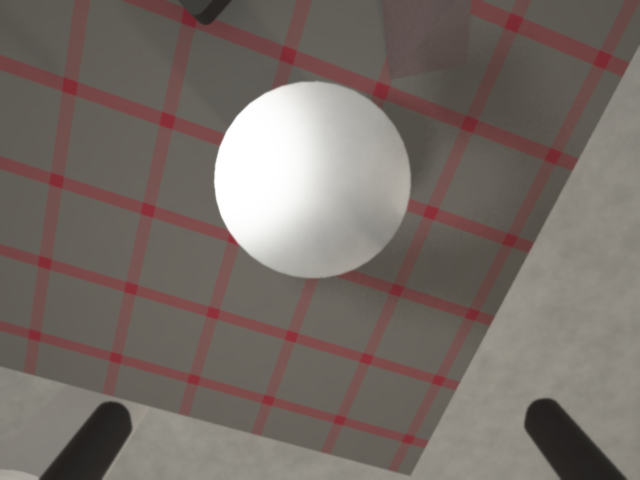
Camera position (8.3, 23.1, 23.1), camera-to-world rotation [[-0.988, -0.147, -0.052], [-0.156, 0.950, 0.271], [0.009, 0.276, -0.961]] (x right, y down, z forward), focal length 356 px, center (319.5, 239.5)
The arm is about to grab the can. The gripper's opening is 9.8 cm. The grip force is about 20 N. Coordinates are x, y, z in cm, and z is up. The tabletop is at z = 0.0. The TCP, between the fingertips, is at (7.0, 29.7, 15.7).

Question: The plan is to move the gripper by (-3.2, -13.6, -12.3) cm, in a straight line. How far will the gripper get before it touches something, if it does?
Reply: About 6.9 cm

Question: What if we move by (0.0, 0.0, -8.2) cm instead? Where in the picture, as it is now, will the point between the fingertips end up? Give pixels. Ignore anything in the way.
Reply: (323, 285)

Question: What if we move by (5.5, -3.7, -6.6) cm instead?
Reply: (201, 197)
